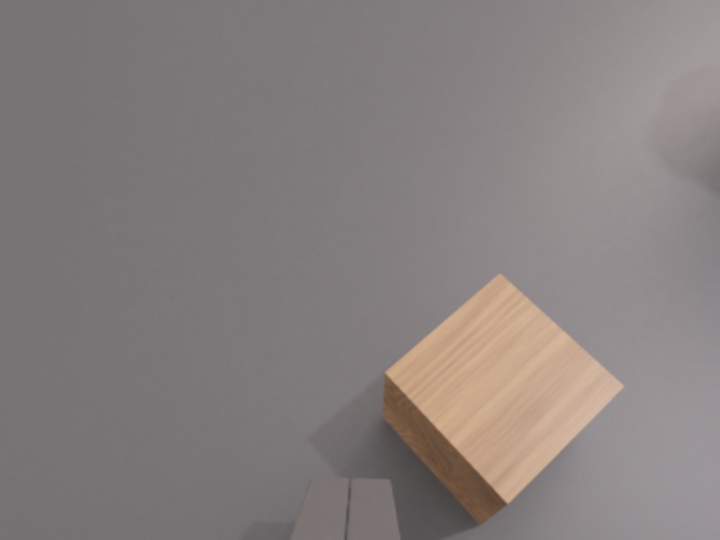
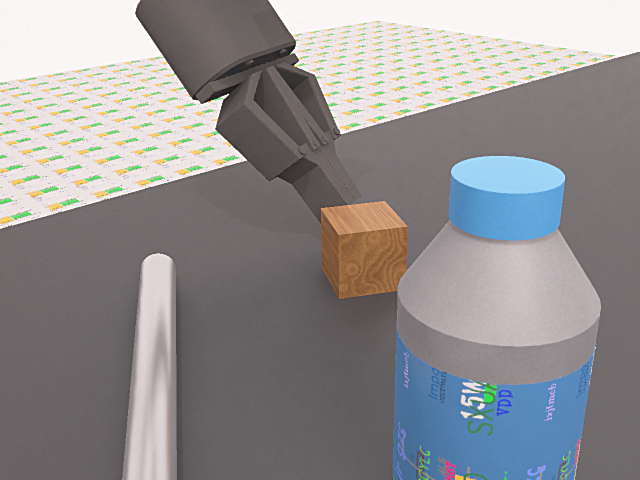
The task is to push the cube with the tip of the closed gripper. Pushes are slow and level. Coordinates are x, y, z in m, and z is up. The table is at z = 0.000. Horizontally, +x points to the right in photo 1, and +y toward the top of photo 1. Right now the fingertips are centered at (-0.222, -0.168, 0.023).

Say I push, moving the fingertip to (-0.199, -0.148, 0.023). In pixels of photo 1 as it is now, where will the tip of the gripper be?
(453, 434)

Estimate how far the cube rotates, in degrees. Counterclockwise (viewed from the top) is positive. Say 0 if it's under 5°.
0

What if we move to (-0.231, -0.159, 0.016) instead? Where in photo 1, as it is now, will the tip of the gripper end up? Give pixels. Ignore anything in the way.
(309, 487)
